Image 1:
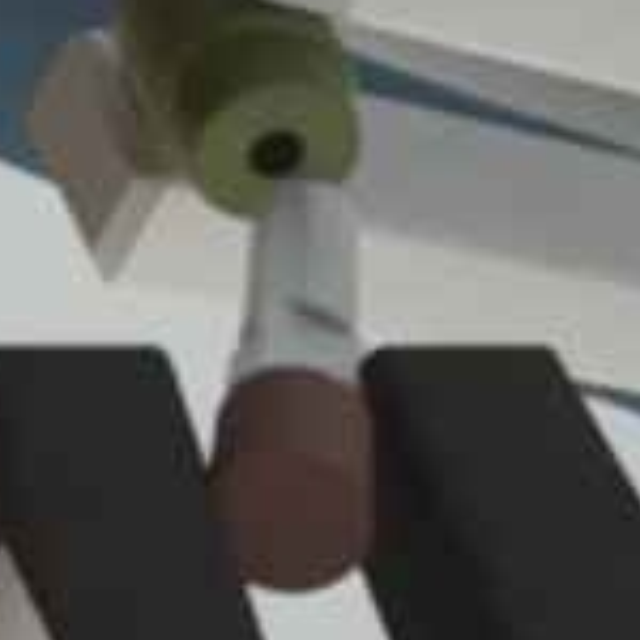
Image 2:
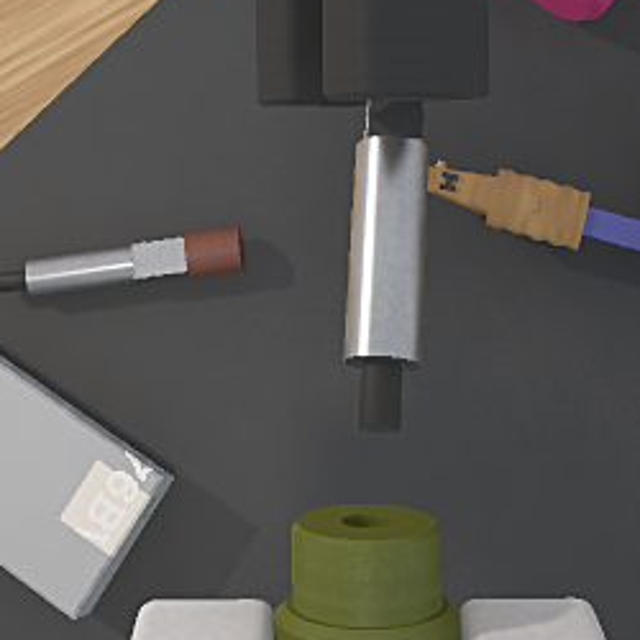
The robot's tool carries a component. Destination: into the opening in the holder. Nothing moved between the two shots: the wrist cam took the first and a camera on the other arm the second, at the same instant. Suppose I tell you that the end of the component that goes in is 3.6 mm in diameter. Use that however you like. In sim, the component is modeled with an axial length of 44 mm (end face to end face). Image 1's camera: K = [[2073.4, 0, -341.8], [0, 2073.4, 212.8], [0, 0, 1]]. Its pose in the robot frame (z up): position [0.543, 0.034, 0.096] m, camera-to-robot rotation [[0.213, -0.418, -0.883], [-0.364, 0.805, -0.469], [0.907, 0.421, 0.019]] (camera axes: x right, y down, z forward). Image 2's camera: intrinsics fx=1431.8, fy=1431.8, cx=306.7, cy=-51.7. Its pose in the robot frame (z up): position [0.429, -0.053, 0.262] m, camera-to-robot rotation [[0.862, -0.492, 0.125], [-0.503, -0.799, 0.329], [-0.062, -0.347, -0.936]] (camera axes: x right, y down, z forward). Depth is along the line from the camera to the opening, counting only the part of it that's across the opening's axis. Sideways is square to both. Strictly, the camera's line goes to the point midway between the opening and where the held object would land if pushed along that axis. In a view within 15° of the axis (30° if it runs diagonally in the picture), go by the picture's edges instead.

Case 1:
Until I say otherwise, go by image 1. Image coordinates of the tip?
(306, 196)

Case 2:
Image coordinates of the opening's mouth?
(276, 154)

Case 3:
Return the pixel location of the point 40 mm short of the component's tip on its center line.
(288, 488)

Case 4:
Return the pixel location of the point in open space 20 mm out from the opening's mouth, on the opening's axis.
(355, 325)

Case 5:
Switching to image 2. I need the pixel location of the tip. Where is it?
(379, 429)

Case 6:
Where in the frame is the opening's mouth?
(366, 521)

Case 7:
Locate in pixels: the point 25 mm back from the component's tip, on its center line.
(393, 142)

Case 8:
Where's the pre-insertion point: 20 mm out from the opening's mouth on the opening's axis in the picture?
(363, 270)

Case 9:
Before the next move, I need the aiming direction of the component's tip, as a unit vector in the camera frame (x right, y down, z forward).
[-0.07, 0.89, -0.46]

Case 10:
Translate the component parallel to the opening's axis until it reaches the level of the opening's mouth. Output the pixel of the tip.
(380, 519)

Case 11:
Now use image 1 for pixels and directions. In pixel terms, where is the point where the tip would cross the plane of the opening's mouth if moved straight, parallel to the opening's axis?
(279, 140)

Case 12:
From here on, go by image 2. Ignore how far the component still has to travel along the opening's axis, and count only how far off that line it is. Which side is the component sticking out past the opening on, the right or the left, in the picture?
right

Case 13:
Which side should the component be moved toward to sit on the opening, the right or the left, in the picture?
left

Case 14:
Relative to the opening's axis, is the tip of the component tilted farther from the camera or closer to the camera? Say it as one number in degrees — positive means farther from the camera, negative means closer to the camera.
-20

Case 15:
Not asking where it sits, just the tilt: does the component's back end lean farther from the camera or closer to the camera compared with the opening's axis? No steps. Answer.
farther

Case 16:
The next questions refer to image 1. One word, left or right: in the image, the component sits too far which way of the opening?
right

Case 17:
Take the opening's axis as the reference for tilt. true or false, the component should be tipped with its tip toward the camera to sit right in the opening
true
